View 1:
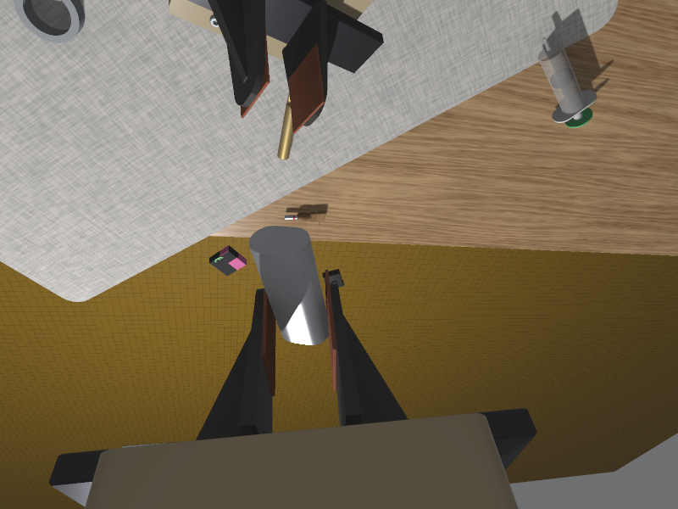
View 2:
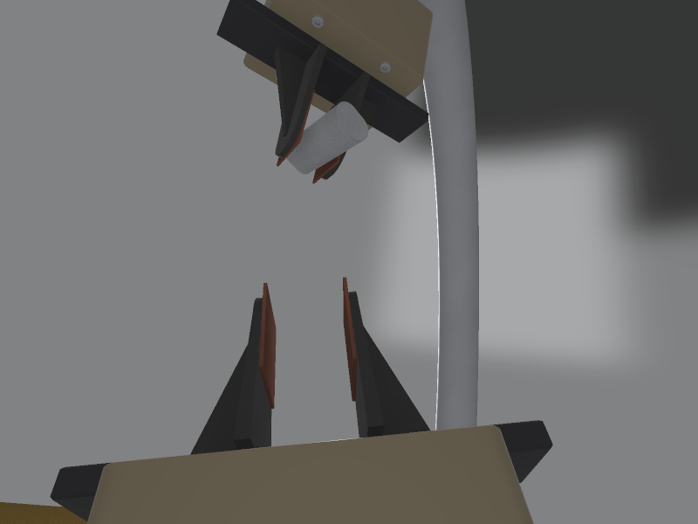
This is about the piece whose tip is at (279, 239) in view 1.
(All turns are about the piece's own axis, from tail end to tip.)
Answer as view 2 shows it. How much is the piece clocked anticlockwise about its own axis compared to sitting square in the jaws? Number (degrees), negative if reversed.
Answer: -20

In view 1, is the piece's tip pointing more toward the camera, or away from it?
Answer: Toward
